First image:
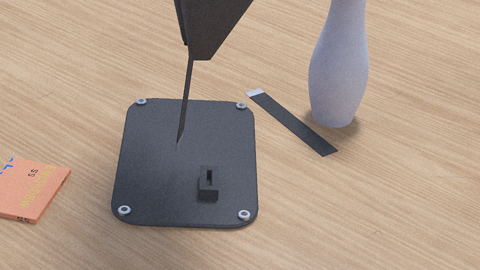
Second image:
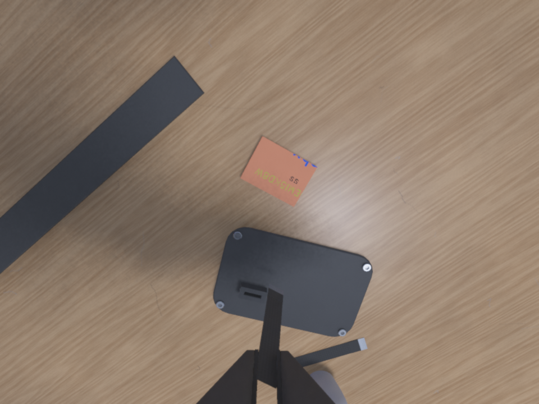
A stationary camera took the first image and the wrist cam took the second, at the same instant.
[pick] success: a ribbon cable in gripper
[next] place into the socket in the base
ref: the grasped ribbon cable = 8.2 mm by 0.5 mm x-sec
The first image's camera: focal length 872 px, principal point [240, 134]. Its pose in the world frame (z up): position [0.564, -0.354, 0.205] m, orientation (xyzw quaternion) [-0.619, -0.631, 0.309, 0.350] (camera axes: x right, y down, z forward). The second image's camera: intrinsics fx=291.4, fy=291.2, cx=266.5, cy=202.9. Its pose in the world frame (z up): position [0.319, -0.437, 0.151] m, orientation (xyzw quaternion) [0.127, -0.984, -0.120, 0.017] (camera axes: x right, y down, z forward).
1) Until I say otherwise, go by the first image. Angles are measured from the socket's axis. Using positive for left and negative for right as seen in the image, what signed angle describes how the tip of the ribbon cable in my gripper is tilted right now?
5.4°

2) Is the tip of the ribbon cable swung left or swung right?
It's swung left.

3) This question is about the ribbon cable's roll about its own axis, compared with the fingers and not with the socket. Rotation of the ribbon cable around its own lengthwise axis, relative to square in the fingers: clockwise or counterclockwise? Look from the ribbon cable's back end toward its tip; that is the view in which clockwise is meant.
Clockwise

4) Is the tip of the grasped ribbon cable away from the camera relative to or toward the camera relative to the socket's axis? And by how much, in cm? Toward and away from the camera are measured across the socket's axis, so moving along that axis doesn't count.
1.02 cm away

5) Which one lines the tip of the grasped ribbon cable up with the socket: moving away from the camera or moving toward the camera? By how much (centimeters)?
1.02 cm toward

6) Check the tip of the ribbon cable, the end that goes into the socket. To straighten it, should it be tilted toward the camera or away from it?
Toward the camera

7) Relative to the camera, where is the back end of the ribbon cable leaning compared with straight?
Toward the camera

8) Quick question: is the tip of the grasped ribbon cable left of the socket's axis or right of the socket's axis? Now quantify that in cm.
1.19 cm left

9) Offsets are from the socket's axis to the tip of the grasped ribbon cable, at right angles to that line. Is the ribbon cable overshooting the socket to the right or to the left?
left

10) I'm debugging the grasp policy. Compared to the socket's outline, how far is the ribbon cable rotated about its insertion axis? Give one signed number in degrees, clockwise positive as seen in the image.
13.3°
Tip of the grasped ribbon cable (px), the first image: [178, 144]
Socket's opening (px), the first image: [209, 177]
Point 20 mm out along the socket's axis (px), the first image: [211, 133]
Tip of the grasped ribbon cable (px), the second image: [276, 287]
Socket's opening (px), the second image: [252, 295]
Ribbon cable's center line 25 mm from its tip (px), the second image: [272, 320]
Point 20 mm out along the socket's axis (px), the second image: [250, 317]
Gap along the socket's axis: 0.73 cm
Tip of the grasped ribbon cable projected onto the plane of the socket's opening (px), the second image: [275, 280]
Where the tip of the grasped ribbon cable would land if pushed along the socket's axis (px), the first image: [178, 160]
